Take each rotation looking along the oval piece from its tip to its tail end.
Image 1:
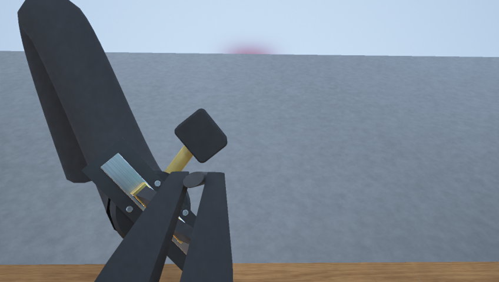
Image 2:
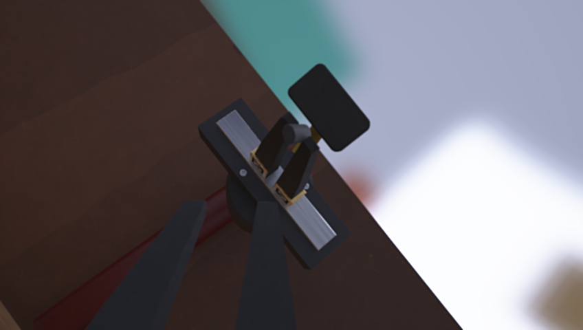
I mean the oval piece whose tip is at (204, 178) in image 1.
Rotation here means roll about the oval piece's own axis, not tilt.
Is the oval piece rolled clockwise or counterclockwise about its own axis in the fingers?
Clockwise
